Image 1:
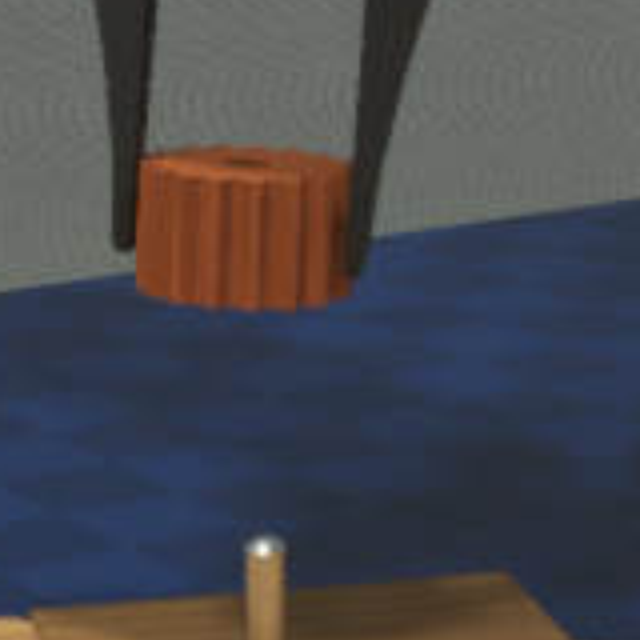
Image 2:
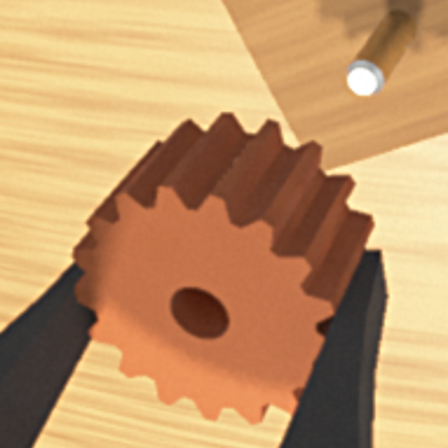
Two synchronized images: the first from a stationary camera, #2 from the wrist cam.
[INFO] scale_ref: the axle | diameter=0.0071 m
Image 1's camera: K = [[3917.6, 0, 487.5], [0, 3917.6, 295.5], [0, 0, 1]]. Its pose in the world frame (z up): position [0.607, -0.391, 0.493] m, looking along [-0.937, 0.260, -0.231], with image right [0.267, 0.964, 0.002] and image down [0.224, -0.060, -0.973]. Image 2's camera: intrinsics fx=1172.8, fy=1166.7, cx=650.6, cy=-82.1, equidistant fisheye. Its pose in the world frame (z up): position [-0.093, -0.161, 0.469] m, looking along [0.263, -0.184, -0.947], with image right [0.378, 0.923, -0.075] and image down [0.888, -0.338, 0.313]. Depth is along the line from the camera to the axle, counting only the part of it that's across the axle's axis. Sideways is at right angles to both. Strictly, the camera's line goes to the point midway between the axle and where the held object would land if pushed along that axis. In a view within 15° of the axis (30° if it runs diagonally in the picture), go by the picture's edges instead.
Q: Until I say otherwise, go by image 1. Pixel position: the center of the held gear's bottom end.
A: (243,288)
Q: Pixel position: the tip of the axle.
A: (264,540)
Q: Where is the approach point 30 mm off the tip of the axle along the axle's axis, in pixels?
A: (263,373)
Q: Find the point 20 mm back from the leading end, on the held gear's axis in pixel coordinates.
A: (247,173)
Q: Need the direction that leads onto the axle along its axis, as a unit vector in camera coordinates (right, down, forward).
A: [0.00, 0.97, 0.23]
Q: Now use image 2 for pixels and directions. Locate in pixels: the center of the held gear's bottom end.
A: (253,228)
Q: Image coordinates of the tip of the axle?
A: (362,81)
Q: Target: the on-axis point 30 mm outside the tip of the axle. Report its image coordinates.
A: (305,167)
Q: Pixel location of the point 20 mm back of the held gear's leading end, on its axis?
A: (204,306)
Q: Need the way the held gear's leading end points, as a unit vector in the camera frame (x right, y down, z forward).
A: [0.03, -0.28, 0.96]
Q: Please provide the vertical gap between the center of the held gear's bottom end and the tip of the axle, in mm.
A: 45.5 mm
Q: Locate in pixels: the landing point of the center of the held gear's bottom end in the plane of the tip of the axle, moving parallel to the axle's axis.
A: (347,89)
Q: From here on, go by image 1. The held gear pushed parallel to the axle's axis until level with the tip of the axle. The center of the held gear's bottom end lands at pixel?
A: (247,542)
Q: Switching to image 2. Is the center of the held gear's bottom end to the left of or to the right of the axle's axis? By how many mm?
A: Left, 1.4 mm
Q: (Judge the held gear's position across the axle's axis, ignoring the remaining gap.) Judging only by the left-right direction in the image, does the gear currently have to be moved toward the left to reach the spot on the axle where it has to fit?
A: No
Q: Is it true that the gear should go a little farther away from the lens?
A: No
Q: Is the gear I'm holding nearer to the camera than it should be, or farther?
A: It's farther than it should be.
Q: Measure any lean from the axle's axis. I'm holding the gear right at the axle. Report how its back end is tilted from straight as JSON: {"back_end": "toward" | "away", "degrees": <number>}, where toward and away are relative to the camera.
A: {"back_end": "toward", "degrees": 3}
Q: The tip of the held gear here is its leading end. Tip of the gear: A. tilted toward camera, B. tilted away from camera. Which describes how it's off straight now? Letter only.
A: B
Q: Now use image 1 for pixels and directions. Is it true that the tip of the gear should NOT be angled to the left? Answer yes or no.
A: yes
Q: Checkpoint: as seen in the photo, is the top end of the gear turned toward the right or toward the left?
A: right
